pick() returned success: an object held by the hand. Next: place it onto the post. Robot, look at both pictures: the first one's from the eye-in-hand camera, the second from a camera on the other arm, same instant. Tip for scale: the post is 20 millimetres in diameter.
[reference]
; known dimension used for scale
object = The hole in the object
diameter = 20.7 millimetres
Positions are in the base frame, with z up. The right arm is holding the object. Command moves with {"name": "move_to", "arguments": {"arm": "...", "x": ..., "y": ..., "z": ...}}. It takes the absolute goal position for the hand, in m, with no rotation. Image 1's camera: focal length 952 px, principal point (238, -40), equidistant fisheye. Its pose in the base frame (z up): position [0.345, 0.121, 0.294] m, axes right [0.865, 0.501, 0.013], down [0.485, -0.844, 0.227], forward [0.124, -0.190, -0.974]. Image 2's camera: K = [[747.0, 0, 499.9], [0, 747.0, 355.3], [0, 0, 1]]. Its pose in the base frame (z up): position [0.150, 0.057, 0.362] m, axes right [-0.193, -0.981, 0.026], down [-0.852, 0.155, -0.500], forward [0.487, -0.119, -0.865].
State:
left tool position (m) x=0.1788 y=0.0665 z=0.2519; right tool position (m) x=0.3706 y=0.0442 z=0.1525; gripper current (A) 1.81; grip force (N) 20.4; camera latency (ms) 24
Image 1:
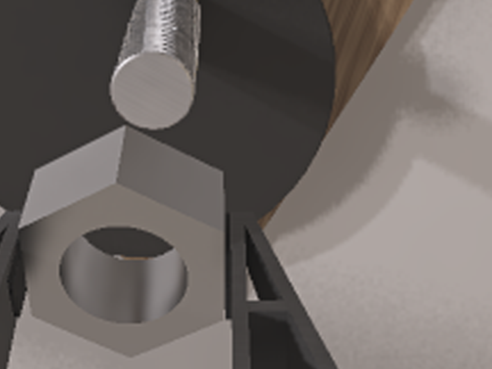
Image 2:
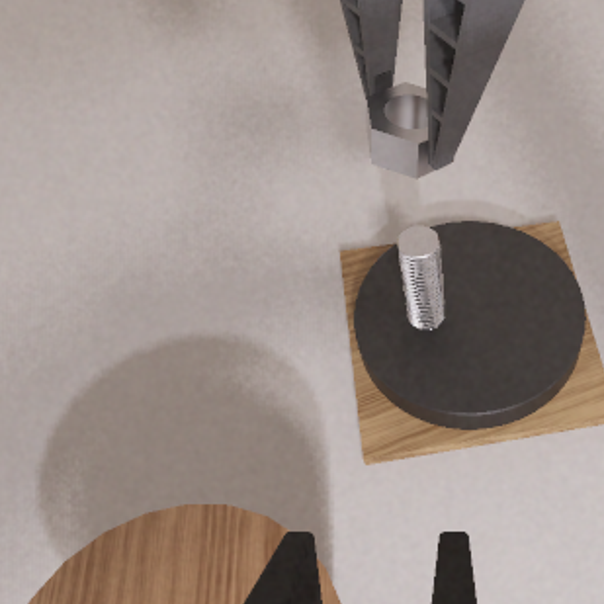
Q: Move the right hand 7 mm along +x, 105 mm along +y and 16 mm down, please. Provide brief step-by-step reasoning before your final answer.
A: Now at x=0.3706 y=0.0442 z=0.1525
Move by x=0.0070 y=0.1050 z=-0.0160
x: 0.3706 + 0.0070 = 0.3776
y: 0.0442 + 0.1050 = 0.1492
z: 0.1525 - 0.0160 = 0.1365
Answer: {"name": "move_to", "arguments": {"arm": "right", "x": 0.3776, "y": 0.1492, "z": 0.1365}}
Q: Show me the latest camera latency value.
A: 24 ms
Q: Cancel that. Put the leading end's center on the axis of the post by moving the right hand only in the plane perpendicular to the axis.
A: {"name": "move_to", "arguments": {"arm": "right", "x": 0.3695, "y": 0.0450, "z": 0.1525}}
